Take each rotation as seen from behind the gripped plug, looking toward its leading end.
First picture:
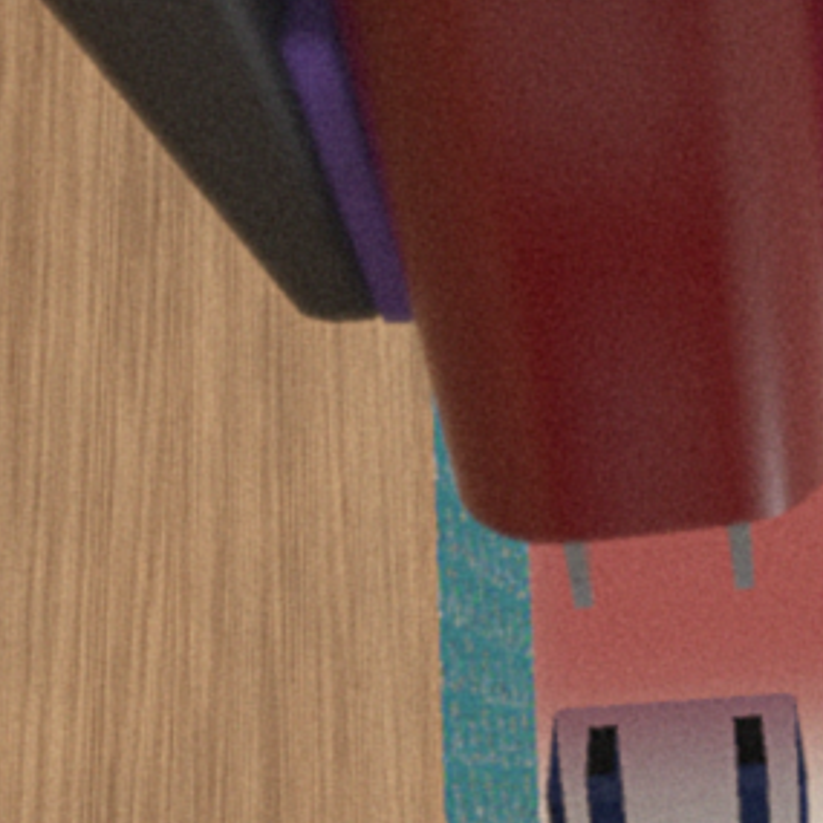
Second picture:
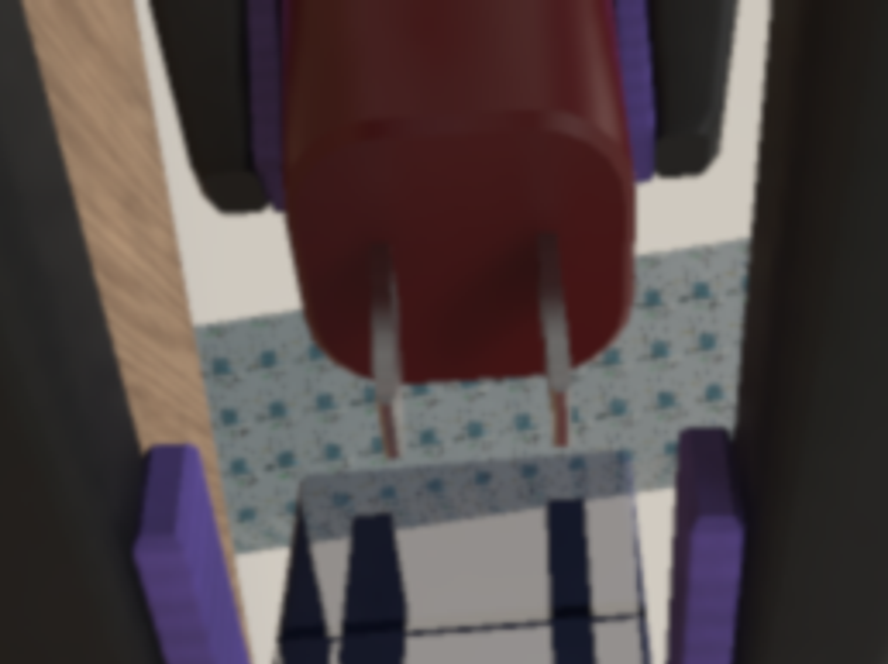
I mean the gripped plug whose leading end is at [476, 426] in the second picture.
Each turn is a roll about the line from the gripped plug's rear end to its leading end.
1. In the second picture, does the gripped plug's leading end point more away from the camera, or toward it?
Toward
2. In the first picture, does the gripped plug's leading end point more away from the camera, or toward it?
Away
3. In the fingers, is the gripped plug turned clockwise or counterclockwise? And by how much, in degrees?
Counterclockwise, 2.6°
